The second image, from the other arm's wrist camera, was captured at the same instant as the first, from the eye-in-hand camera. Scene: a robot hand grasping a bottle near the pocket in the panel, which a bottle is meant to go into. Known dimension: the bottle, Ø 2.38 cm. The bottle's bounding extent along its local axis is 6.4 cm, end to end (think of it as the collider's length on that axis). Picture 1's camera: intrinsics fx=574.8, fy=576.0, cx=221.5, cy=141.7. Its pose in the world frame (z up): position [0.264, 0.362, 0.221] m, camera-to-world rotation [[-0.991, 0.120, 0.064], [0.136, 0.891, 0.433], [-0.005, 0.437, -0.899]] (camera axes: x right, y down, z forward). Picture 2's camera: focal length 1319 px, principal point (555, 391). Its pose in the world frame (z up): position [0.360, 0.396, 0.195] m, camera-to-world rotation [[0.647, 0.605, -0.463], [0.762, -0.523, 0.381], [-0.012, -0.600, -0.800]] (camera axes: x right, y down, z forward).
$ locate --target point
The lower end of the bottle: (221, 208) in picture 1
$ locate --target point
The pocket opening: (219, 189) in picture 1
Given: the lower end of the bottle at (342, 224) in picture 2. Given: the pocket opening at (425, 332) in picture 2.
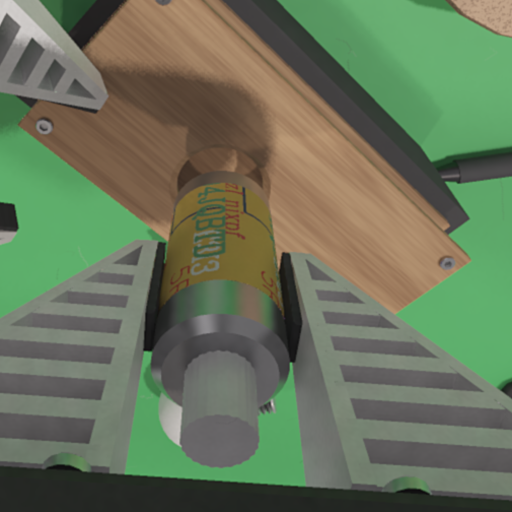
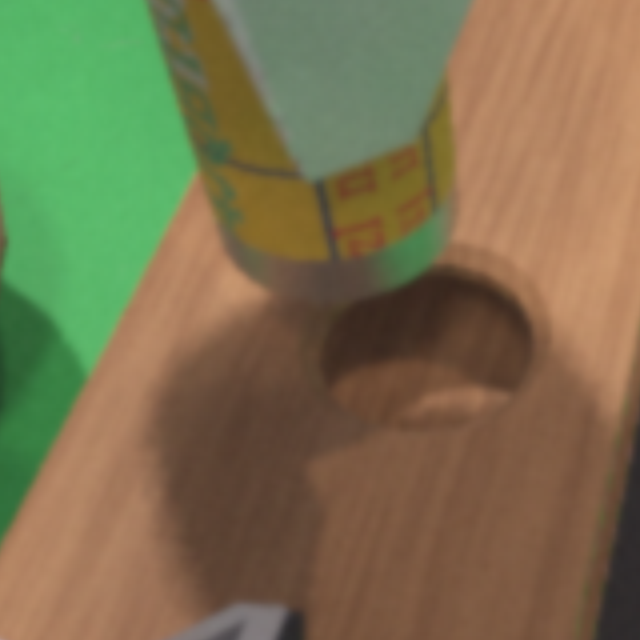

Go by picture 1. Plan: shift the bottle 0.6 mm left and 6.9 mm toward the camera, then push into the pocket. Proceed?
Not yet. That move goes the wrong way. Shift the bottle 0.6 mm left and 6.9 mm away from the camera. Then push it straight in.
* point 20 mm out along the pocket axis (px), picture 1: (219, 230)
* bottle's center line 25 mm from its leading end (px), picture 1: (221, 273)
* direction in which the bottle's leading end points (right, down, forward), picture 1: [0.01, -0.44, 0.90]
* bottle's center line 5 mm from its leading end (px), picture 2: (335, 188)
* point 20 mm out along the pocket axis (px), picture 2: (407, 207)
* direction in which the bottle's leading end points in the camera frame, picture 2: [0.01, 0.60, 0.80]
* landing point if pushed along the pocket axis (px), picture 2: (368, 354)
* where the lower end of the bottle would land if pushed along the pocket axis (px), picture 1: (222, 168)
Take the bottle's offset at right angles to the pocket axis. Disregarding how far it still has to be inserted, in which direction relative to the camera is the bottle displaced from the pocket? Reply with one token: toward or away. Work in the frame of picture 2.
toward
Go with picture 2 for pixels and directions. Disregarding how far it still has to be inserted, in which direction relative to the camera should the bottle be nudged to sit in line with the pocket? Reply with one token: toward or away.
away
